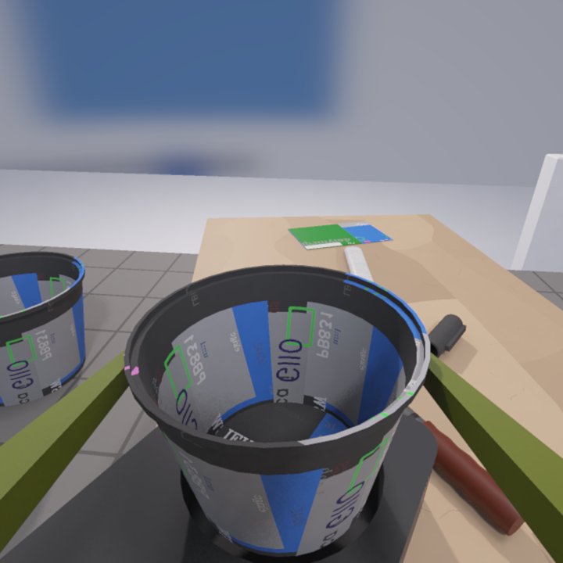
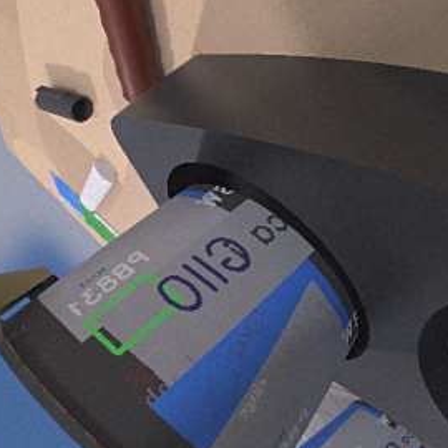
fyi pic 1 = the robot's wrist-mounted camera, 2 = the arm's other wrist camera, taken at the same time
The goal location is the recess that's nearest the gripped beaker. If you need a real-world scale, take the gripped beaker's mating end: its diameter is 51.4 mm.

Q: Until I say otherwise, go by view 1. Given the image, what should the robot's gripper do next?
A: Tilt the gripped beaker's tail end 2.3° right, pivoting on its leading end. Shift the gripped beaker 4 mm to the far side. Then slide it straight in.
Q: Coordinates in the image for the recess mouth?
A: (282, 456)
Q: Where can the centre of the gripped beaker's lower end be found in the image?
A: (282, 464)
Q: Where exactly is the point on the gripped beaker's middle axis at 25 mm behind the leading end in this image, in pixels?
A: (280, 403)
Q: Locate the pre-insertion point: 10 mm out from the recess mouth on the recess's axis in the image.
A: (282, 433)
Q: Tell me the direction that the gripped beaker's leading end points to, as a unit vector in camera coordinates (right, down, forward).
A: [0.03, 0.89, 0.46]
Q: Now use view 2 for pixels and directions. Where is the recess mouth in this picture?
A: (261, 268)
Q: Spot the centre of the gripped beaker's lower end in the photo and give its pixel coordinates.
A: (264, 270)
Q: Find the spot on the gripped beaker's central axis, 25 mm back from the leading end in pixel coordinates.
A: (192, 351)
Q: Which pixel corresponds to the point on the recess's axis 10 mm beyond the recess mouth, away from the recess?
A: (233, 297)
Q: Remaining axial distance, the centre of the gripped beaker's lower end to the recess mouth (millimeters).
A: 1 mm
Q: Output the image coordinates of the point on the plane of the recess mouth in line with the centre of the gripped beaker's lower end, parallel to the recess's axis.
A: (268, 267)
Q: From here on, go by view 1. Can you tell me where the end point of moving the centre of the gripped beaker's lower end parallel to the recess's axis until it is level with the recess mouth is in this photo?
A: (282, 467)
